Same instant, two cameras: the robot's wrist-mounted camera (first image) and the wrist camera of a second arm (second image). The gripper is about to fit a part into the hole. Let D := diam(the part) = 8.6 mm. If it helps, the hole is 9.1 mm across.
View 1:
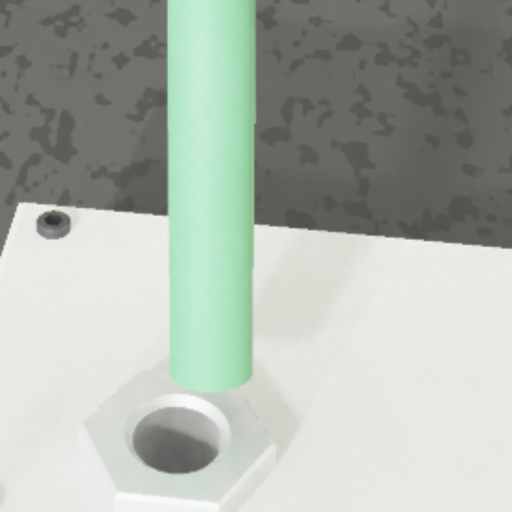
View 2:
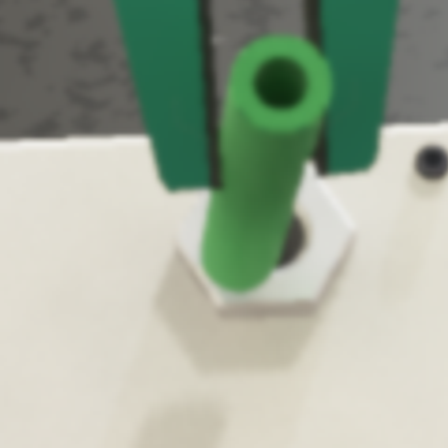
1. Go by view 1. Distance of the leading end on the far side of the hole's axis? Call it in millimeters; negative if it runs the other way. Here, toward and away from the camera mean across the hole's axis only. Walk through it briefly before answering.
View 1: leading end at [211, 371], hole at [177, 433]
View 2: leading end at [238, 253], hole at [264, 232]
Let g be the gap along the axis, d the offset away from view 1's camera, and s the offset to the right in view 1
s ≈ 3.1 mm
In view 1 it looks 6.2 mm out along the axis: 0.7 g + 0.72 d - 0.01 s = 6.2
In view 2 it looks -2.2 mm out along the axis: 0.46 g - 0.89 d - 0.05 s = -2.2
Solving: g = 4.3 mm, d = 4.5 mm
Answer: 4.5
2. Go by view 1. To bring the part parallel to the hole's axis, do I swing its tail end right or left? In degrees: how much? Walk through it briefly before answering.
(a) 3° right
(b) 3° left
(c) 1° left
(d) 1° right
Leading end at [211, 371]
30 mm back along its center line: [211, 92]
If it were straight, that would be at [225, 132]
The difference has a component of 15.6 px left
At about 10.39 px/mm, that's 15.6 / 10.39 = 1.5 mm
Its tail end leans asin(1.5 / 30) = 3° that way, so its leading end points right
Answer: a
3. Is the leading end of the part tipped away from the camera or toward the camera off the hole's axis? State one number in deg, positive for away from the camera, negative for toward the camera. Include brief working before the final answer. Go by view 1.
If it were straight, the part would be seen about 46° from end-on
It's seen about 62° from end-on
Its tail end leans 62 - 46 = 16° away from the camera, so its leading end points toward the camera
Answer: -16
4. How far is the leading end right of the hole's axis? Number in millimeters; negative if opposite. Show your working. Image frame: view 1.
Leading end at [211, 371], hole at [177, 433]
Gap along the axis ≈ 4.3 mm
Pushed straight in, it lands at [209, 402]
Its miss has a component of 30.3 px right
Scale that way ≈ 9.71 px/mm
Offset = 30.3 / 9.71 = 3.1 mm
Answer: 3.1
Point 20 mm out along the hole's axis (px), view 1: [184, 281]
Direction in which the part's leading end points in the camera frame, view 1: [0.00, 0.98, 0.22]
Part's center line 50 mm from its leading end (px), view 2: [263, 151]
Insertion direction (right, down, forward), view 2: [0.02, 0.43, 0.90]
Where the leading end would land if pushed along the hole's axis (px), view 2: [239, 271]
